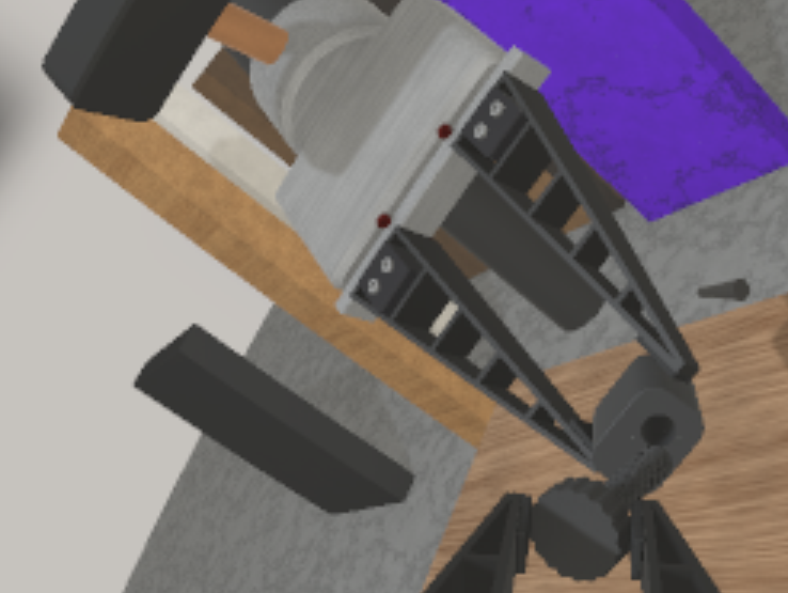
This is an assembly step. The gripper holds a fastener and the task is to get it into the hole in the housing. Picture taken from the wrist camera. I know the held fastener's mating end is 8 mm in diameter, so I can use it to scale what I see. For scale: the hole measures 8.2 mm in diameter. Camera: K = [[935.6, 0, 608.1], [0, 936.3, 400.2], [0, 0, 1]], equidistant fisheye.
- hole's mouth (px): [658, 431]
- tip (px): [656, 461]
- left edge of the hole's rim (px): [640, 433]
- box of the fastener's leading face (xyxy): [640, 444, 672, 477]
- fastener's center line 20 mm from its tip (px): [617, 496]
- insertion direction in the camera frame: [0.00, -0.36, 0.93]
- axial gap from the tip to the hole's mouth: 13 mm
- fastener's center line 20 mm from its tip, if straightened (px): [661, 503]
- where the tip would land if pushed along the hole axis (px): [653, 437]
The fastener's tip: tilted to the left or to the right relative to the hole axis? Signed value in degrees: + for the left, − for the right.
-25
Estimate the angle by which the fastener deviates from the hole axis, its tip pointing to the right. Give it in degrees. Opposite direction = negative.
25
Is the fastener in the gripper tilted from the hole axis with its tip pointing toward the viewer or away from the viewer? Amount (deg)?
6° away
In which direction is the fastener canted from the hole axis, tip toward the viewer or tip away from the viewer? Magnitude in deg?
6° away
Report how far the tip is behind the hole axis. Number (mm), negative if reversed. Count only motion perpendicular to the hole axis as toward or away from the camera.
2
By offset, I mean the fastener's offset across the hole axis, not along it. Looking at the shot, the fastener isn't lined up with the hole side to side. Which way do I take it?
Right
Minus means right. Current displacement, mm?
1 mm
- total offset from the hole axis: 2 mm
